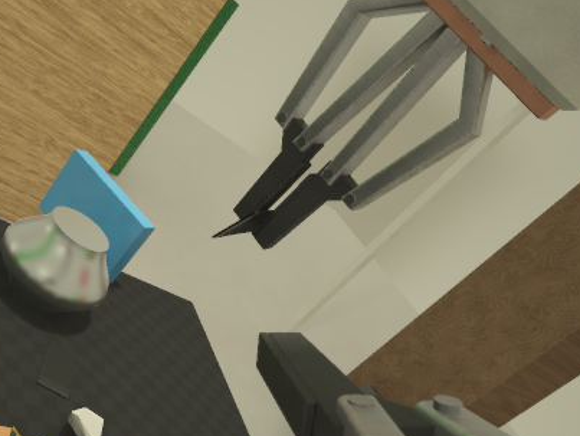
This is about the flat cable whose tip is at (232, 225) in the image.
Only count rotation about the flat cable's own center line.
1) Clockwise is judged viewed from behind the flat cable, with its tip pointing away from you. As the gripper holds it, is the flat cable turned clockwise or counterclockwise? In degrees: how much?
Counterclockwise, 15°
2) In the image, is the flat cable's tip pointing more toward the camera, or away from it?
Toward
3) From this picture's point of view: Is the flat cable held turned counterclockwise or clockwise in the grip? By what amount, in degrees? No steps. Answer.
Clockwise, 15°
